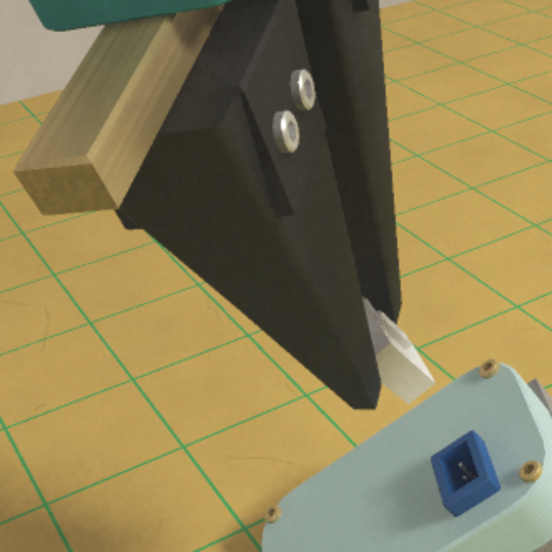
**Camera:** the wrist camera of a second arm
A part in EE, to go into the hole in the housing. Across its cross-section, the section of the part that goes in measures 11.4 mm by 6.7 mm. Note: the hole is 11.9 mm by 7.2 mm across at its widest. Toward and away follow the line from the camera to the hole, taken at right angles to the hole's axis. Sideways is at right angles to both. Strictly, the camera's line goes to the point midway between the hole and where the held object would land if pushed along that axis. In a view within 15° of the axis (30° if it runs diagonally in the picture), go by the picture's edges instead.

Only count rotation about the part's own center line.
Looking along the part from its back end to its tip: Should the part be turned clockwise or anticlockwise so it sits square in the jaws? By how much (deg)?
Clockwise, 30 degrees
